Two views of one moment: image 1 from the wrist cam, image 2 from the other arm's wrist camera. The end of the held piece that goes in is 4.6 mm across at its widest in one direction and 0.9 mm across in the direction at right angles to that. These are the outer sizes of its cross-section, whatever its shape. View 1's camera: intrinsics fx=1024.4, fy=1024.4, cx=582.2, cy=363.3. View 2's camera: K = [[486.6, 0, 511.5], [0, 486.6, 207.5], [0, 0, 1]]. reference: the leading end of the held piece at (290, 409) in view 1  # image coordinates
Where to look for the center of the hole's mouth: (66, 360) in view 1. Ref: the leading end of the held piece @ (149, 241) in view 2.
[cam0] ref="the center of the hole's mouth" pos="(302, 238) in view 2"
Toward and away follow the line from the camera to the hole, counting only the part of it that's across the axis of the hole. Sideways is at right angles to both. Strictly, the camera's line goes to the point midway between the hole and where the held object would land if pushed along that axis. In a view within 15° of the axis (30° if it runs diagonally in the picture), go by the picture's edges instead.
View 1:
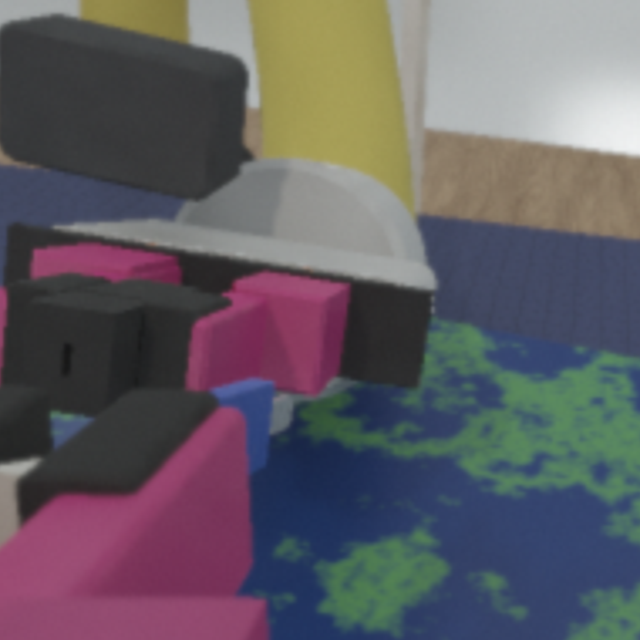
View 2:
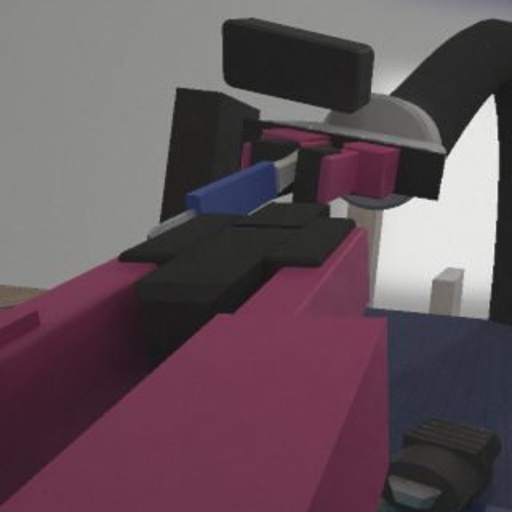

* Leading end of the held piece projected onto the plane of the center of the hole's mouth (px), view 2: (146, 242)
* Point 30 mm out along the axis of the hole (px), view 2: (342, 203)
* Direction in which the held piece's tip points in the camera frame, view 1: [0.01, -0.08, 1.00]
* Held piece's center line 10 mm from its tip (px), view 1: (268, 418)
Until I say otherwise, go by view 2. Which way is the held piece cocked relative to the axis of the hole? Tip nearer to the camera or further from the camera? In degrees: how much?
7° further
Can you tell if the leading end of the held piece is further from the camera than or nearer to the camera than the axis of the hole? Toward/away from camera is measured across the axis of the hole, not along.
Further
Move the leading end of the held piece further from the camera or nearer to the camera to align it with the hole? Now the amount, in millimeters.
27.7 mm nearer
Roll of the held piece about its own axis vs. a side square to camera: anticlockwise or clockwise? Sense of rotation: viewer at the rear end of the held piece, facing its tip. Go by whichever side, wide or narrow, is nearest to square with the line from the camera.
Anticlockwise
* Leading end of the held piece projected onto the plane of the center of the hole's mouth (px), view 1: (291, 408)
